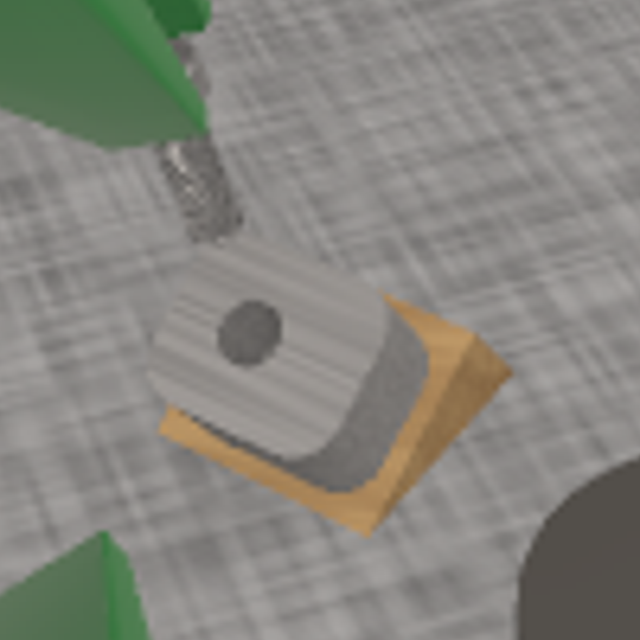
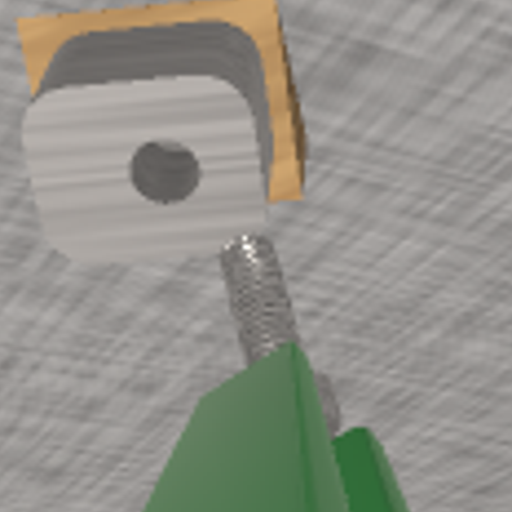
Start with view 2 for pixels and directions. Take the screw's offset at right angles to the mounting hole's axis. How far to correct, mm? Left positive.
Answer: 9.7 mm
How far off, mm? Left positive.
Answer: -9.7 mm
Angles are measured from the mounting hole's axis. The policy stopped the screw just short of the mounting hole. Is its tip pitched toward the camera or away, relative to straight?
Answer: Its tip is pitched toward the camera.
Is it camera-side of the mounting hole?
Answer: No.
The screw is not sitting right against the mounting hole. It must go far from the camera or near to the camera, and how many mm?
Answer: Near to the camera, by 5.3 mm.
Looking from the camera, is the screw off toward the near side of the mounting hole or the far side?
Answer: Far side
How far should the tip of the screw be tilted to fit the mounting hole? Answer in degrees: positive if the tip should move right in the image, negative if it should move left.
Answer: +20°
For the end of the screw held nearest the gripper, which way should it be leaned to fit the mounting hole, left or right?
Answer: left
